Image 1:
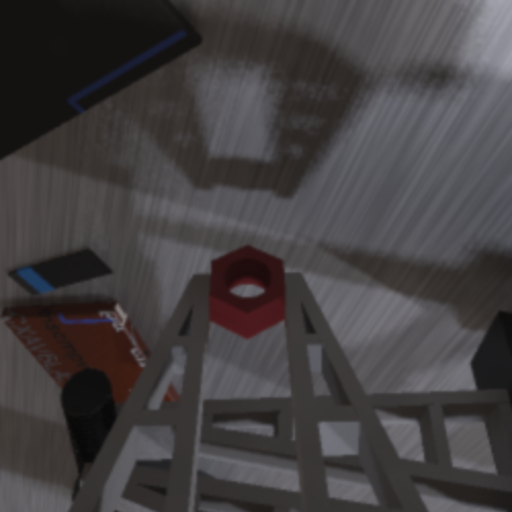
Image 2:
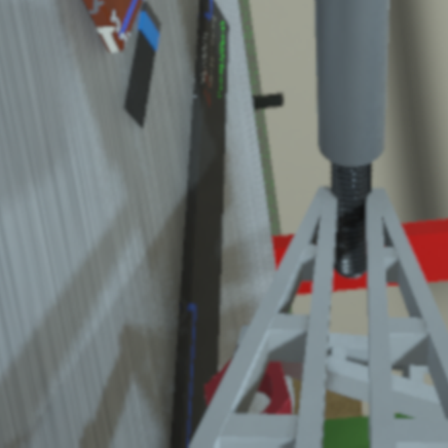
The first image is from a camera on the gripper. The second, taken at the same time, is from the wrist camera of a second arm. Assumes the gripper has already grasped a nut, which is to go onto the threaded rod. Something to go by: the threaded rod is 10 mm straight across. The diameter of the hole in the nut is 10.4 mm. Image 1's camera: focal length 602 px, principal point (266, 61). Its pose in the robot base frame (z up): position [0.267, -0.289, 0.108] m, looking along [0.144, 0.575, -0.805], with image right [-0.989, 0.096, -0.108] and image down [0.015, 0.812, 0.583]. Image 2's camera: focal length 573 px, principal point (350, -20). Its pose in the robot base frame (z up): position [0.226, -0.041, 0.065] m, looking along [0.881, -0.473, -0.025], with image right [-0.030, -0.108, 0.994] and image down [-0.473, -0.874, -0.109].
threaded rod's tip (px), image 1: (85, 390)
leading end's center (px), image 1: (247, 303)
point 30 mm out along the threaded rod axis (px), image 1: (62, 285)
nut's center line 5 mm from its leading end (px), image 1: (247, 288)
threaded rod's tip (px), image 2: (351, 263)
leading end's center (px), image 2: (247, 391)
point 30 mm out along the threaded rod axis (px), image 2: (351, 344)
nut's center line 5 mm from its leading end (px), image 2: (249, 406)
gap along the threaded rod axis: 2.4 mm
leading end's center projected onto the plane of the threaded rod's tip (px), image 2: (246, 383)
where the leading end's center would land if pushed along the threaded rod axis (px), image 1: (247, 310)
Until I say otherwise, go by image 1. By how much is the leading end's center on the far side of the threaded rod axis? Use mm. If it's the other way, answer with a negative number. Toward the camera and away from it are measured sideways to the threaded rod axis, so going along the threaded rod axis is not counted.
11.5
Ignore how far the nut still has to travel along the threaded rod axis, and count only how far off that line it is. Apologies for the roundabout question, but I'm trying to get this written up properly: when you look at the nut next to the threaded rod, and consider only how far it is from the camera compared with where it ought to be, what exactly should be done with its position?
Move it closer to the camera
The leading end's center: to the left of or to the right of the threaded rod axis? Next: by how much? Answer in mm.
right, 34.6 mm
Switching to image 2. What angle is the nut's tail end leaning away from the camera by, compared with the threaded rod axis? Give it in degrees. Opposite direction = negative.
0
